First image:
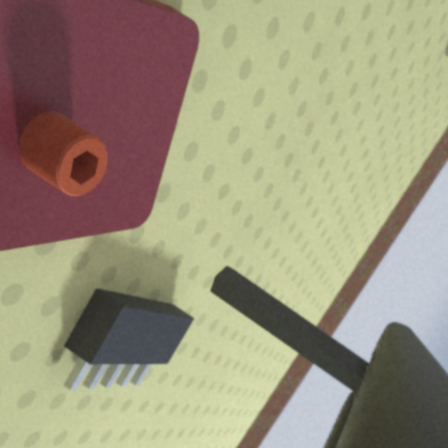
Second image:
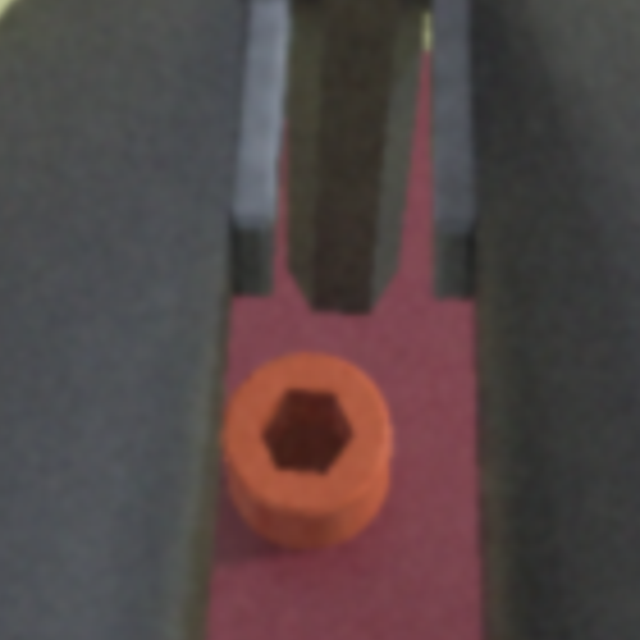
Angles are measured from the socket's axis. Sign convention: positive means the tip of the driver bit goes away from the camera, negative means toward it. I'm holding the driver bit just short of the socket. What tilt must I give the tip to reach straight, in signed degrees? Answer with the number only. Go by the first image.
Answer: 1.6
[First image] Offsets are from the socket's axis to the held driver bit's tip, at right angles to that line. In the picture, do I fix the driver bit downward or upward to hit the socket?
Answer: Fix it upward in the picture.
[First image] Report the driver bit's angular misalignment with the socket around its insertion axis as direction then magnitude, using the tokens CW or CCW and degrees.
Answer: CCW 5.0
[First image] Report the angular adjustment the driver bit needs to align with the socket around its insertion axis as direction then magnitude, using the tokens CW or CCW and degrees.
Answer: CW 5.0
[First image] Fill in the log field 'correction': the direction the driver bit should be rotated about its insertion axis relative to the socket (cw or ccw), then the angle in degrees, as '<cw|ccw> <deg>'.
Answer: cw 5.0
